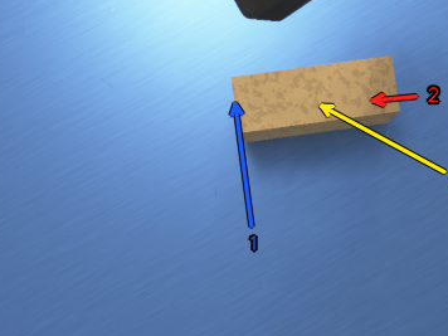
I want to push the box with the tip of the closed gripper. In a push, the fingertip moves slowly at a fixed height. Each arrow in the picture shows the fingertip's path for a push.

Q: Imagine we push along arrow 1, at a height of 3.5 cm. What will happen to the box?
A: It slides, and turns clockwise by about 25° (seen from above).
